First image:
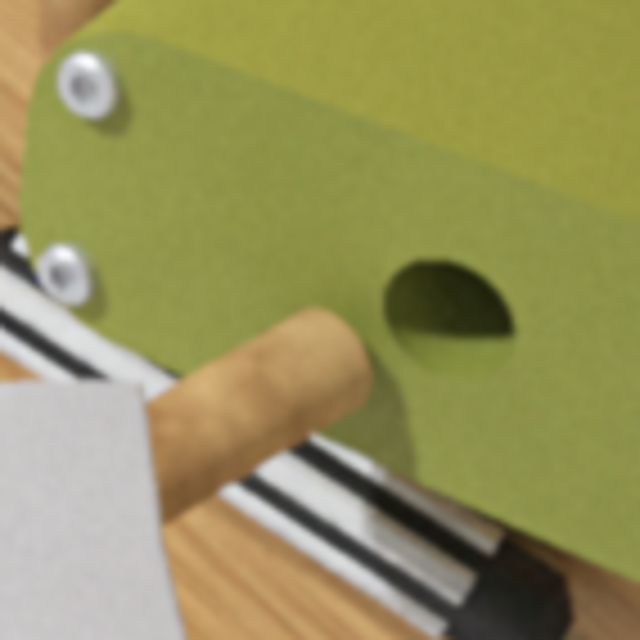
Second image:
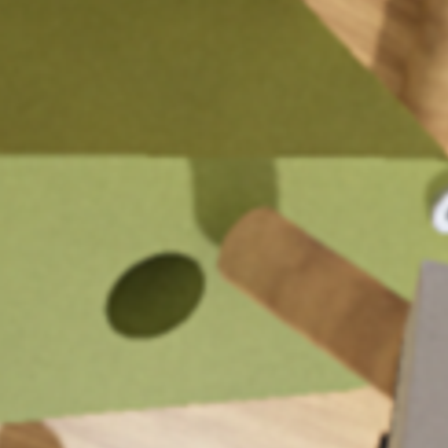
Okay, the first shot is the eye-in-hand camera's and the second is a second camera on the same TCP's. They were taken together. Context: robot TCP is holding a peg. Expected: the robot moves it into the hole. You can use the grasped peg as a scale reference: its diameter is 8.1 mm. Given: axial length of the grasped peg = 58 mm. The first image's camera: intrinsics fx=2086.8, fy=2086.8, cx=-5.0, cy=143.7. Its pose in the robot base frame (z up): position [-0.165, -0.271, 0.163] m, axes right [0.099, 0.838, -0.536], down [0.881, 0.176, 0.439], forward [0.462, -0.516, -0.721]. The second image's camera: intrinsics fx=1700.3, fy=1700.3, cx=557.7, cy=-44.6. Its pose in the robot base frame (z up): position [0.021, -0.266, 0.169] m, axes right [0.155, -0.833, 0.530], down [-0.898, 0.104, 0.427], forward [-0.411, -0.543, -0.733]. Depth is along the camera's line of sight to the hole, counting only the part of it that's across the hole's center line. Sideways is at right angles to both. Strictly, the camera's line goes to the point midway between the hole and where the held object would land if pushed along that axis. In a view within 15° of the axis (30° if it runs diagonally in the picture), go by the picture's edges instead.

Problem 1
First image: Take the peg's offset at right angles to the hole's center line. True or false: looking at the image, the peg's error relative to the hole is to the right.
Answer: False
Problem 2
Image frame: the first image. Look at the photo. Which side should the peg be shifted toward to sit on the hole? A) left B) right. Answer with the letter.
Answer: B
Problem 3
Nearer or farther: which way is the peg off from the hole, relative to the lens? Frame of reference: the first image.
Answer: Farther
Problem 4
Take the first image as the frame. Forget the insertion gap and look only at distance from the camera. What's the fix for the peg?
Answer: Move it toward the camera.
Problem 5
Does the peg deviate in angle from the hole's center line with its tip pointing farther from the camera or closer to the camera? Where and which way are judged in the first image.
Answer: closer
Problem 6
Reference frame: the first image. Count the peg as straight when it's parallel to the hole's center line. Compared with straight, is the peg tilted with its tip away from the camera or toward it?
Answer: It's tilted with its tip toward the camera.
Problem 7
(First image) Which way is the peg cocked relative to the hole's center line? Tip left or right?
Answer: right
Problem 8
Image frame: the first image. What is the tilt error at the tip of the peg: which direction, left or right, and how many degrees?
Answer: Right, 16°
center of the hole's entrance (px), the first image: (448, 319)
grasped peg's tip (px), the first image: (330, 358)
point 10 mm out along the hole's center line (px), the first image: (392, 392)
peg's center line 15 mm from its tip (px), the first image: (184, 445)
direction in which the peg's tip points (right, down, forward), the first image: [0.77, -0.35, 0.53]
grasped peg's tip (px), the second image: (249, 245)
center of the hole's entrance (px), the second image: (156, 296)
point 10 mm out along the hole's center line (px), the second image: (195, 358)
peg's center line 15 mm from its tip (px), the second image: (358, 321)
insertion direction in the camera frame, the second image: [-0.53, -0.43, 0.73]
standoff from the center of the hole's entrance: 1.4 mm
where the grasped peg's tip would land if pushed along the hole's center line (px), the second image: (244, 237)
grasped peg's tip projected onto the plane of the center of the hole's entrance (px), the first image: (338, 348)
